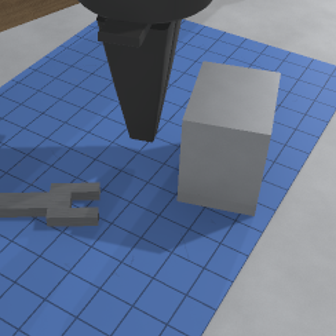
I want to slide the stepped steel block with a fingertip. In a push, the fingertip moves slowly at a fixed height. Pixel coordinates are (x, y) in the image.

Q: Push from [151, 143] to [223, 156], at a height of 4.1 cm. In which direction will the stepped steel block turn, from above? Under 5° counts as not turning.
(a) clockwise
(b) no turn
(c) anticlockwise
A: c
